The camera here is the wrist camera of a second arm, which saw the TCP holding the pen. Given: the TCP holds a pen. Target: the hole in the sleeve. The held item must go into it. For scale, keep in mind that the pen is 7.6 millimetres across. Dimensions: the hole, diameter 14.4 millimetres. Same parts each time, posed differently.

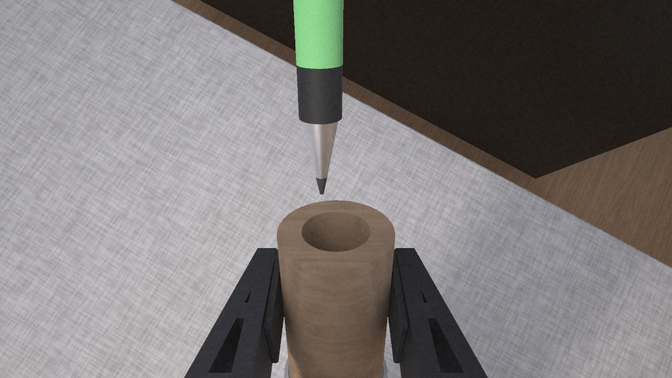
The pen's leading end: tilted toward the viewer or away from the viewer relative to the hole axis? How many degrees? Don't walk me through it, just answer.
0 deg
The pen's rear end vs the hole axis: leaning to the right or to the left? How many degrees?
0 deg
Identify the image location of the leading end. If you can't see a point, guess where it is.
(321, 193)
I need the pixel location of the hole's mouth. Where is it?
(335, 230)
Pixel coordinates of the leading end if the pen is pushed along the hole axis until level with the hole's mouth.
(322, 232)

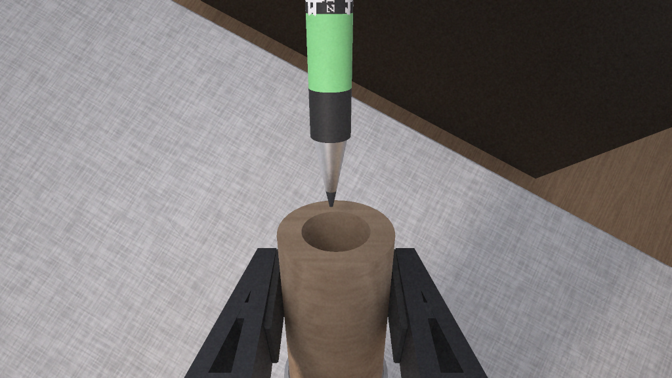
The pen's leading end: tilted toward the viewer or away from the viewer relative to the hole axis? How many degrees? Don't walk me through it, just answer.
0 deg
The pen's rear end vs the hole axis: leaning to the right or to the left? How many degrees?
0 deg
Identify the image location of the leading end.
(331, 206)
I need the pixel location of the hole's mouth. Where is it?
(335, 230)
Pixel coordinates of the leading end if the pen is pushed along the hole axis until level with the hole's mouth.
(331, 225)

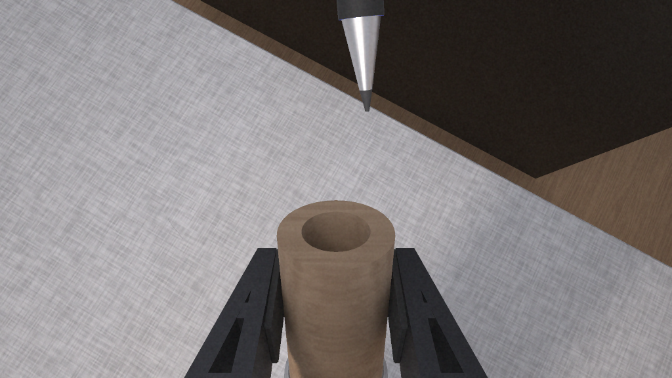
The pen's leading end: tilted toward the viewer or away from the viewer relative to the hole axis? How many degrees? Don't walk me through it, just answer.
Toward, 6 deg
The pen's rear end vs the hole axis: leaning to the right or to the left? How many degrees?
Left, 6 deg
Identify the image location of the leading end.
(367, 111)
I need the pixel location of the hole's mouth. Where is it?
(335, 230)
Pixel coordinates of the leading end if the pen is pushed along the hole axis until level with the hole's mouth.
(362, 225)

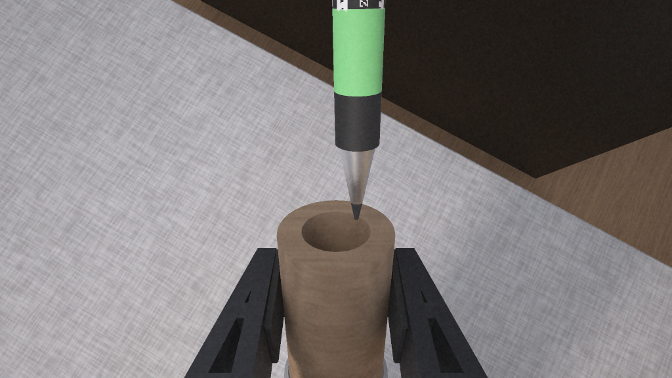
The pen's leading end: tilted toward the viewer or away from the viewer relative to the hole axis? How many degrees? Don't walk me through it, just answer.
0 deg
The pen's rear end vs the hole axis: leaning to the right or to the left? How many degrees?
Left, 1 deg
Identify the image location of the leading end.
(356, 218)
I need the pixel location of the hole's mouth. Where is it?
(335, 230)
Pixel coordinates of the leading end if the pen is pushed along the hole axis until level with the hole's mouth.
(355, 243)

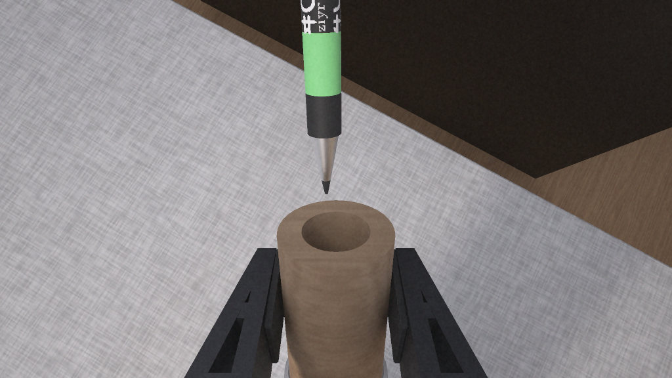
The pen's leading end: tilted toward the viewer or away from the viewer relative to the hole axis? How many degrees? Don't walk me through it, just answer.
Toward, 1 deg
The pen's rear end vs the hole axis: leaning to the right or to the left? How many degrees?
Left, 1 deg
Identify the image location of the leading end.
(326, 193)
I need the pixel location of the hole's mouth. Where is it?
(335, 230)
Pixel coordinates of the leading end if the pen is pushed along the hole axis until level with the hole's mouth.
(326, 196)

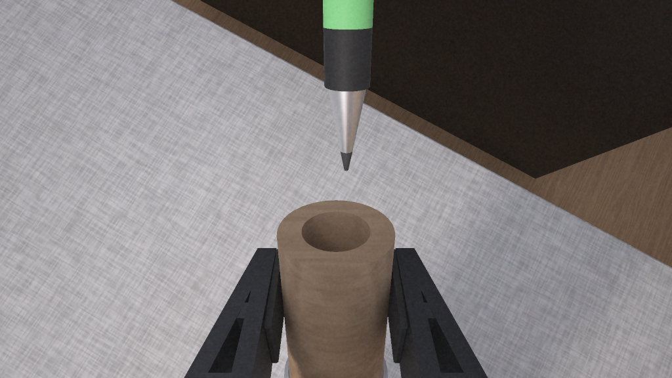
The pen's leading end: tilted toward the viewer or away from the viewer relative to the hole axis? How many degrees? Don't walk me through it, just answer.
0 deg
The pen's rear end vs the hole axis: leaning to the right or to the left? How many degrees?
0 deg
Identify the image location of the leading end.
(346, 169)
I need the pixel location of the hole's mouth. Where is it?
(335, 230)
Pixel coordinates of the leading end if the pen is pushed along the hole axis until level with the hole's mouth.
(345, 235)
